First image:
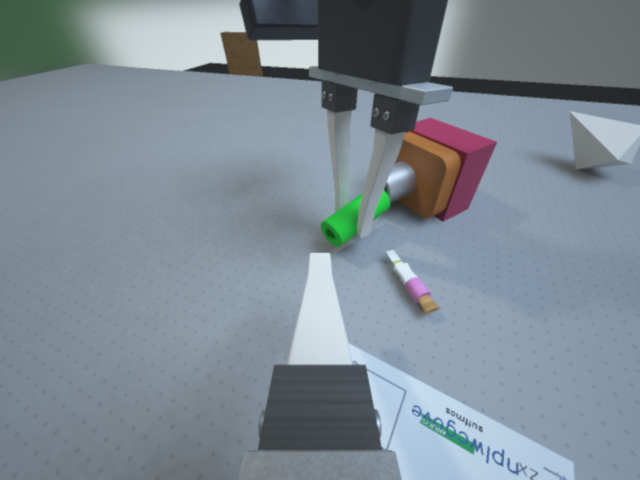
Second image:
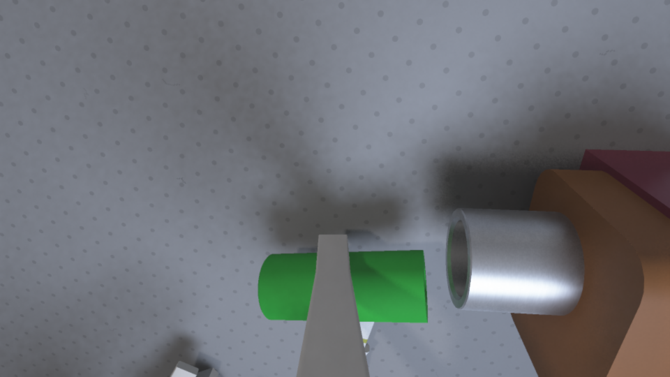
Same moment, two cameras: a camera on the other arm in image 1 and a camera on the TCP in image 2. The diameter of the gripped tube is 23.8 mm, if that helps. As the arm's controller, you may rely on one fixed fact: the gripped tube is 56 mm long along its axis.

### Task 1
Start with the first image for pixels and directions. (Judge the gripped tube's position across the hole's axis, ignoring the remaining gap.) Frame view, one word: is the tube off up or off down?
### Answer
down
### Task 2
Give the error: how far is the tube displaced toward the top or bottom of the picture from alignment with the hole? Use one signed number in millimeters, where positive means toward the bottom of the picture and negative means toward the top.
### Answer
+8.1 mm
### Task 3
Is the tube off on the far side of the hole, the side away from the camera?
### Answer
No
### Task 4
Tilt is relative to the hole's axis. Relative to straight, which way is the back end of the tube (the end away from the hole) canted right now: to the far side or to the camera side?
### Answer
Camera side
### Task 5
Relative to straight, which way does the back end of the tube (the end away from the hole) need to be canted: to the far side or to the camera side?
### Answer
Far side
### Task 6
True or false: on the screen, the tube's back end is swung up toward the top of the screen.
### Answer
False
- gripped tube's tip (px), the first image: (378,198)
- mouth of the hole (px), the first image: (377,188)
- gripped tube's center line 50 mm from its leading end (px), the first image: (336,230)
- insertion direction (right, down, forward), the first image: [0.86, -0.38, 0.36]
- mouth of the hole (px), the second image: (456,257)
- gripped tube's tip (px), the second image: (425,285)
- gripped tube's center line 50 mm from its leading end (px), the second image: (286,286)
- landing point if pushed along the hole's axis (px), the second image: (451,286)
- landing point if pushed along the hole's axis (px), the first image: (386,195)
